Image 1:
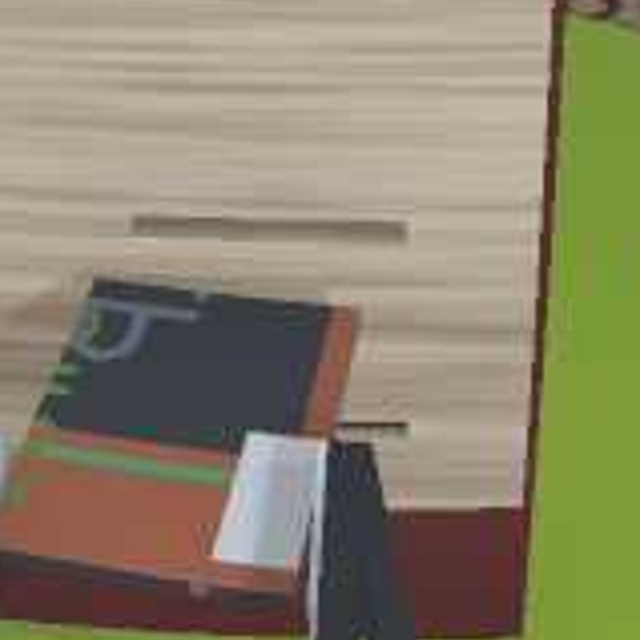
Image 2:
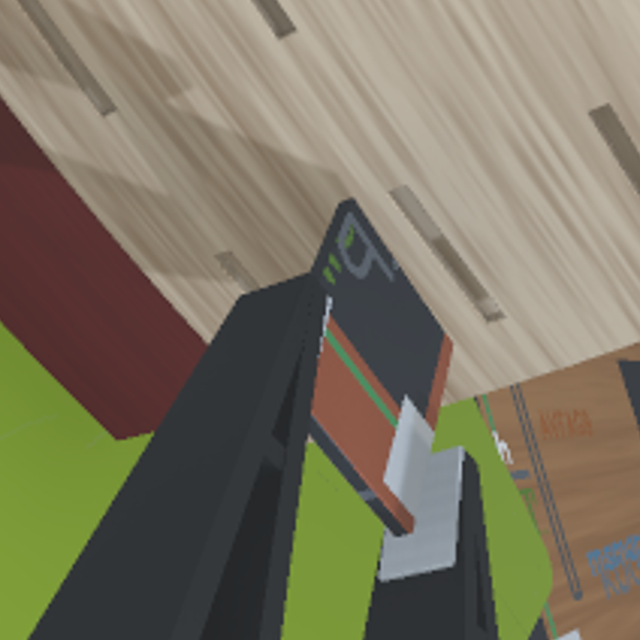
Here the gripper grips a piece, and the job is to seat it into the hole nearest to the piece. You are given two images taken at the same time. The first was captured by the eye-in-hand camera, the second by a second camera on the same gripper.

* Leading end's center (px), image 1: (226, 301)
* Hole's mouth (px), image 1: (267, 231)
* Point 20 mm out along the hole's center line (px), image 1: (248, 389)
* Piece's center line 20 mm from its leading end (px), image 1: (171, 464)
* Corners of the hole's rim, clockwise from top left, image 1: (130, 216), (405, 222), (405, 244), (133, 238)
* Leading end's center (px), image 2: (398, 275)
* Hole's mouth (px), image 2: (448, 258)
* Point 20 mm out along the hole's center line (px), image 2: (435, 377)
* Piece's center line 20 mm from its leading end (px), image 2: (364, 384)
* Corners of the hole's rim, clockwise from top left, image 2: (387, 193), (406, 185), (505, 317), (487, 323)
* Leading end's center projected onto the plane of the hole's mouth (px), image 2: (402, 250)
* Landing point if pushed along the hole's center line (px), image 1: (231, 268)
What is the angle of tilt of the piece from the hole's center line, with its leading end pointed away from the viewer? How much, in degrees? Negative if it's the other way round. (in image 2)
6
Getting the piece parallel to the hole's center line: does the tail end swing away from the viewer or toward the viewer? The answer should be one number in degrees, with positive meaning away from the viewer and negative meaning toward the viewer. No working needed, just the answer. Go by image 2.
6
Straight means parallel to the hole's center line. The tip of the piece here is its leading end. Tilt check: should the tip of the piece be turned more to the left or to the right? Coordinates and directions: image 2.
left
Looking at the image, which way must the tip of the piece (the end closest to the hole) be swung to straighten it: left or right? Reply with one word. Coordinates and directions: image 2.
left
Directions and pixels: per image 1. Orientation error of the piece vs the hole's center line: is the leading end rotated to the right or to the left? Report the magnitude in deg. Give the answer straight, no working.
7° right
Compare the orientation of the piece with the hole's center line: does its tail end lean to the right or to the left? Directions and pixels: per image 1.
Left
